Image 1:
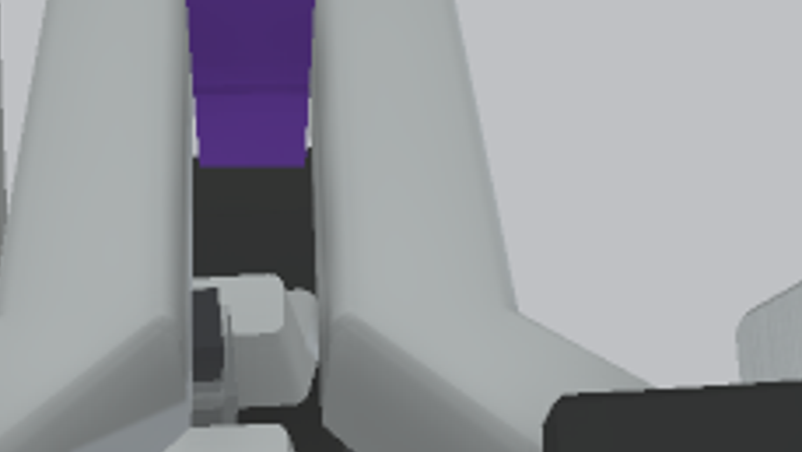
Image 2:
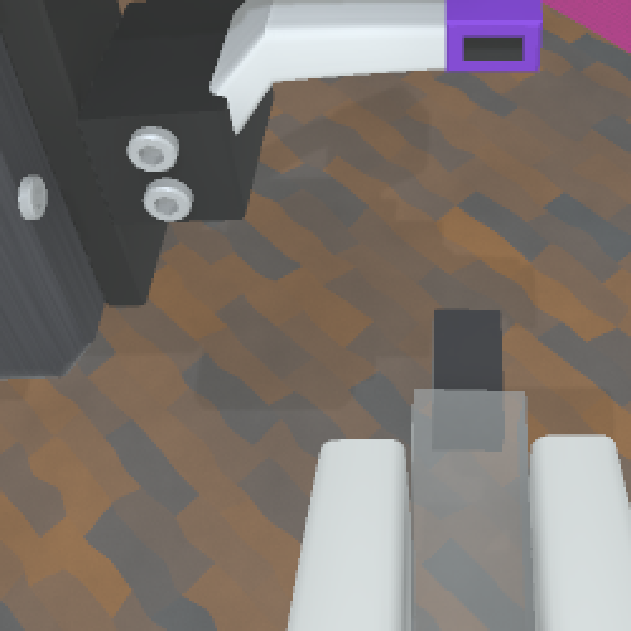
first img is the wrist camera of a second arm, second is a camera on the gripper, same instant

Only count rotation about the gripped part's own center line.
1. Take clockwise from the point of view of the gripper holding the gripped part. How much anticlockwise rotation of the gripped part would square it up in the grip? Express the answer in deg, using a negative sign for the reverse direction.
5
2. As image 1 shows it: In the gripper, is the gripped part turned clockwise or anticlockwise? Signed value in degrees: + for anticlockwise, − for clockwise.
5
